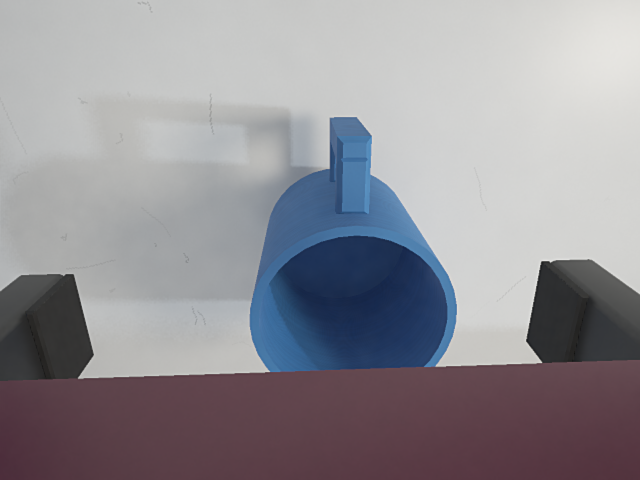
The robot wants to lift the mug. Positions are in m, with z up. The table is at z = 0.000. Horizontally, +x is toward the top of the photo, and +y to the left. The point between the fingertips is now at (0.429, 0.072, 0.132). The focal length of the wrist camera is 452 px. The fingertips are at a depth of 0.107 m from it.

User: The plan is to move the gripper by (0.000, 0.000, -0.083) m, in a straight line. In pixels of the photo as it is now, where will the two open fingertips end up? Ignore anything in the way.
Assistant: (177, 205) and (438, 199)

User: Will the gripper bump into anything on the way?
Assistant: No.

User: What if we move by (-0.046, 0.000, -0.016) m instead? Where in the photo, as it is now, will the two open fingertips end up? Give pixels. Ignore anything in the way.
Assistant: (138, 417) and (481, 405)

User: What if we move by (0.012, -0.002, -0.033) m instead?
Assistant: (133, 219) and (493, 210)
